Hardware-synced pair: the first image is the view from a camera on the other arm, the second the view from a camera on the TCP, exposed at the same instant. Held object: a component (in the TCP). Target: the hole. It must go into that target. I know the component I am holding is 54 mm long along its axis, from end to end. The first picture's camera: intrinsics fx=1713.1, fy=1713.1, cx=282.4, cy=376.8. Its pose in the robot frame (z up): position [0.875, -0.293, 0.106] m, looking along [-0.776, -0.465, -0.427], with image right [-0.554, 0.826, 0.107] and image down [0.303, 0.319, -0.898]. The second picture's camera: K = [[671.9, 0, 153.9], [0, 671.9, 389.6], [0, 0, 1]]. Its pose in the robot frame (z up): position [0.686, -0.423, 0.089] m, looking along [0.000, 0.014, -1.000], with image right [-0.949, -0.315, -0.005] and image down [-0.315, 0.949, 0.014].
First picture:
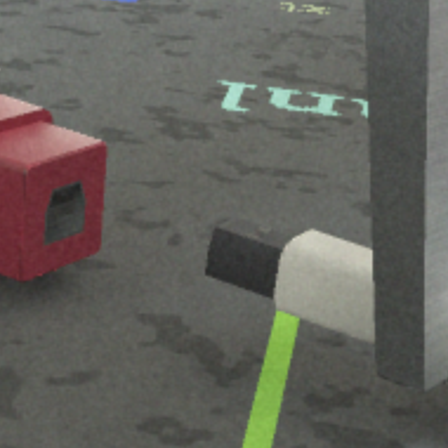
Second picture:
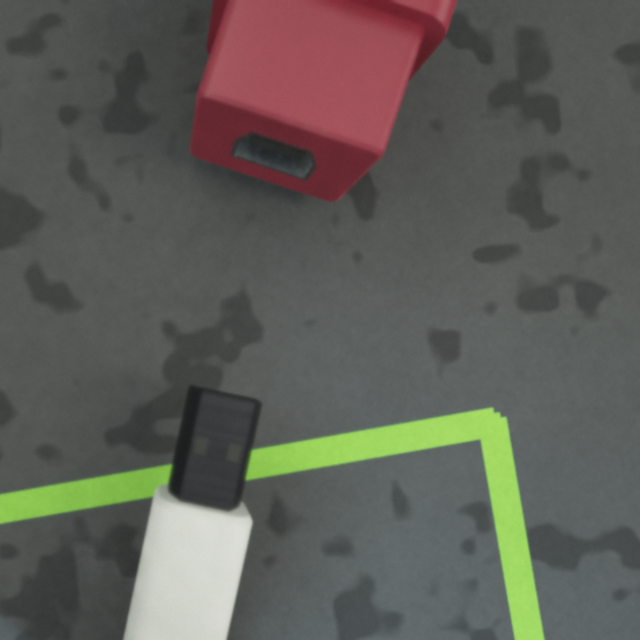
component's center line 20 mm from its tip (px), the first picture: (341, 286)
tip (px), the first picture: (220, 244)
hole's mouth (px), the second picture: (274, 155)
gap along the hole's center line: 27.0 mm
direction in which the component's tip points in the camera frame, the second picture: [0.21, -0.98, -0.06]
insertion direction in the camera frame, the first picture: [-0.83, -0.32, 0.46]
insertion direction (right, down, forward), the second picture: [0.31, -0.95, -0.01]
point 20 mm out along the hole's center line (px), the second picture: (218, 325)
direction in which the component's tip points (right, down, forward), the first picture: [-0.88, -0.33, 0.35]
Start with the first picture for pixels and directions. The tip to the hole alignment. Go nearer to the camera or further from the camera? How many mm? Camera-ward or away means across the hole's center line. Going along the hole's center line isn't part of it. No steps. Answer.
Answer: nearer, 1.9 mm
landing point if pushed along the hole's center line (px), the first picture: (78, 194)
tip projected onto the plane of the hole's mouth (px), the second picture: (304, 157)
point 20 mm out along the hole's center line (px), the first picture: (168, 248)
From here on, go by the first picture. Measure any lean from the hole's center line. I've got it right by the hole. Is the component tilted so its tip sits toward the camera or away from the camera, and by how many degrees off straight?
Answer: Tip toward the camera, 7°
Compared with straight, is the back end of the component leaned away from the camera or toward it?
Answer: Away from the camera
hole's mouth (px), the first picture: (65, 211)
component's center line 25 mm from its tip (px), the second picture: (178, 612)
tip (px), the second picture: (225, 393)
